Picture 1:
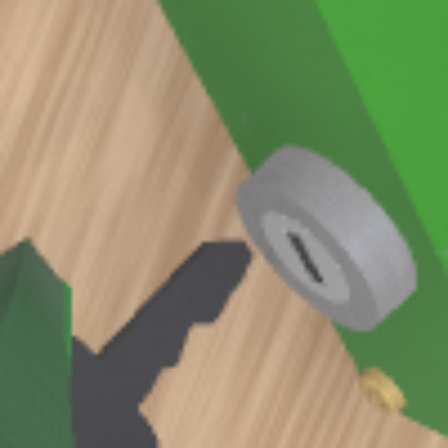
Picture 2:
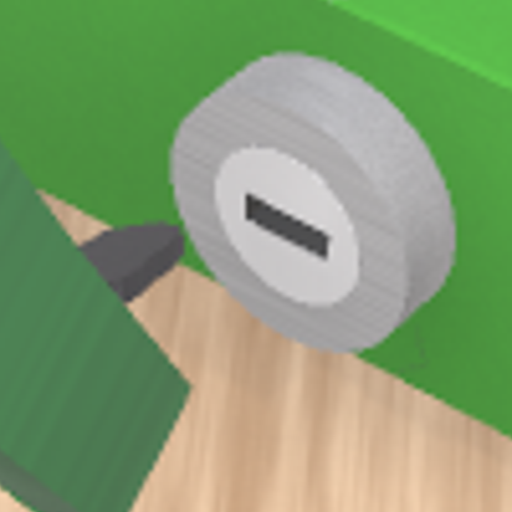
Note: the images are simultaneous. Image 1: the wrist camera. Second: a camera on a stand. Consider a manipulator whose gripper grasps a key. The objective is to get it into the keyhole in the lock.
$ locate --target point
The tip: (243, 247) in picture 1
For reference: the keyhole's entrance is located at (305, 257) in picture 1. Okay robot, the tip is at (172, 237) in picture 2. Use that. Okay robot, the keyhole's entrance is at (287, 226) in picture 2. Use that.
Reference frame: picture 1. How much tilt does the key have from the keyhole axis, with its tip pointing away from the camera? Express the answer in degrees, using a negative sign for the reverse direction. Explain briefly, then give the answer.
If it were straight, the key would be seen about 72° from end-on
It's seen about 63° from end-on
Its tail end leans 72 - 63 = 9° towards the camera, so its tip points away from the camera
=> 9
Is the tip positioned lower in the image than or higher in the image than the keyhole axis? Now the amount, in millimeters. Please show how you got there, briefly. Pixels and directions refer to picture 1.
Tip at (243, 247), keyhole at (305, 257)
Gap along the axis ≈ 5.4 mm
Pushed straight in, it lands at (279, 214)
Its miss has a component of 49.7 px up in the image
Scale that way ≈ 9.32 px/mm
Offset = 49.7 / 9.32 = 5.3 mm
=> 5.3 mm higher
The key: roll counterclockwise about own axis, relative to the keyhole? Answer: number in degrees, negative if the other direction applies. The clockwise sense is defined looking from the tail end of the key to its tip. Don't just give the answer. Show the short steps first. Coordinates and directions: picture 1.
Across its tip, its midline runs from (237, 240) to (248, 254)
Matched to the keyhole, that would run from (239, 240) to (247, 254)
So it's rolled about 14° counterclockwise
=> 14
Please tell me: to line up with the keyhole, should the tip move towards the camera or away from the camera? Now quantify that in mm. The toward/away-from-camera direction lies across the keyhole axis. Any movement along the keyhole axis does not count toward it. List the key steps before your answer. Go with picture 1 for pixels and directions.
Picture 1: tip at (243, 247), keyhole at (305, 257)
Picture 2: tip at (172, 237), keyhole at (287, 226)
Let g be the gap along the axis, d the offset away from picture 1's camera, and s the offset downward in picture 1
s ≈ -5.3 mm
In picture 1 it looks 4.0 mm out along the axis: 0.94 g + 0.33 d = 4.0
In picture 2 it looks -4.7 mm across the axis (down is positive): 0.95 d + 0.3 s = -4.7
Solving: g = 5.4 mm, d = -3.3 mm
=> 3.3 mm away
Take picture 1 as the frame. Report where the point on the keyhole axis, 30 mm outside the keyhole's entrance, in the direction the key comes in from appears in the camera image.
(107, 443)
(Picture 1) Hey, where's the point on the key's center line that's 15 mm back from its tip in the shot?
(154, 343)
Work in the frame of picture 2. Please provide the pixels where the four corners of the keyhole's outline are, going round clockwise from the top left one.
(245, 191), (329, 234), (328, 262), (245, 219)
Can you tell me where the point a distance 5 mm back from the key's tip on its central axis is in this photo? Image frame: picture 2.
(127, 263)
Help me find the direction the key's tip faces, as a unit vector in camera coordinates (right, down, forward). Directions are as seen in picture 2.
[0.56, -0.48, 0.67]
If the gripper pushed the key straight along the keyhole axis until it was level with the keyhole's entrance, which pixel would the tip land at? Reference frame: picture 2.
(219, 199)
